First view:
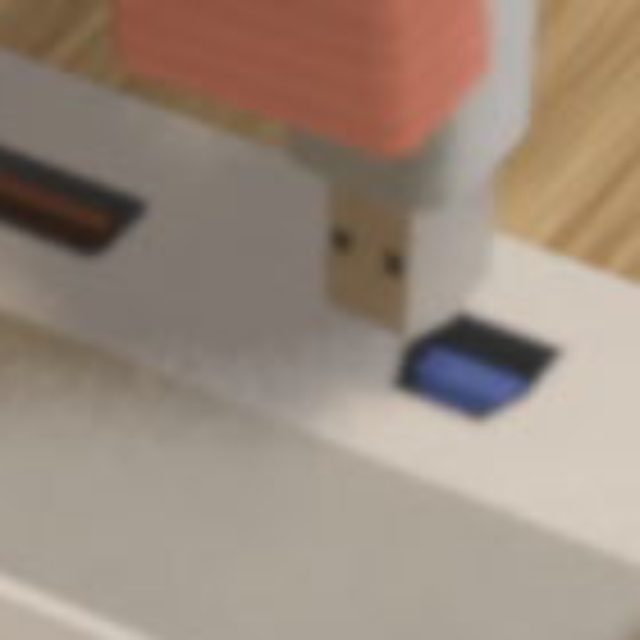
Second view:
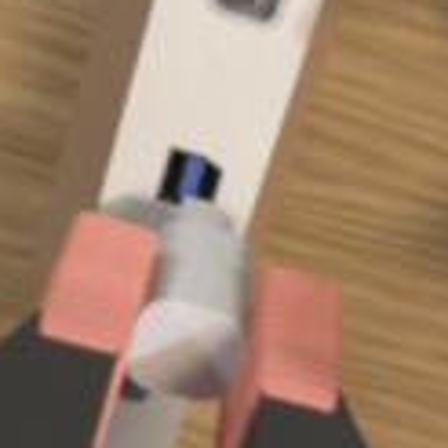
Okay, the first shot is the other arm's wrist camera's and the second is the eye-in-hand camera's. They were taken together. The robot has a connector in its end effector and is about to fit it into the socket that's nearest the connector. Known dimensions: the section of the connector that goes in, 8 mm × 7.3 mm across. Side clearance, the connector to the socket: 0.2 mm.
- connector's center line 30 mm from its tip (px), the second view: (188, 332)
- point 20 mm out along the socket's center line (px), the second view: (176, 247)
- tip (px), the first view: (399, 287)
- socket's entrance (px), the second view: (190, 180)
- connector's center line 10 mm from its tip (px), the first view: (404, 160)
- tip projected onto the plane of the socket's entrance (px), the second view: (206, 204)
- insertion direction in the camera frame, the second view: [-0.07, -0.46, 0.89]
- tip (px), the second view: (202, 228)
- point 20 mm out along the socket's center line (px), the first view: (464, 106)
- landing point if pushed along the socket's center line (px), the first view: (402, 381)
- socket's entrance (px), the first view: (470, 365)
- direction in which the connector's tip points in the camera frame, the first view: [-0.09, 0.78, 0.62]

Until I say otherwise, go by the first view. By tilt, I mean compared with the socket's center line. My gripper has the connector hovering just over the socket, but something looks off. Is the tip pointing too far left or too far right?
Too far left.

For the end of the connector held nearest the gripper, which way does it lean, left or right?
right

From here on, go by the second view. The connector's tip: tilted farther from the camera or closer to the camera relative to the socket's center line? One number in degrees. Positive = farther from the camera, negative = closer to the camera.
4

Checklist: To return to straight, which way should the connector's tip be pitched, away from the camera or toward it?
The tip should be pitched 4° toward the camera.

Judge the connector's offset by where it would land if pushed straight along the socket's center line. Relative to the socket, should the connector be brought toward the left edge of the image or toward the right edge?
It should be brought toward the left edge.
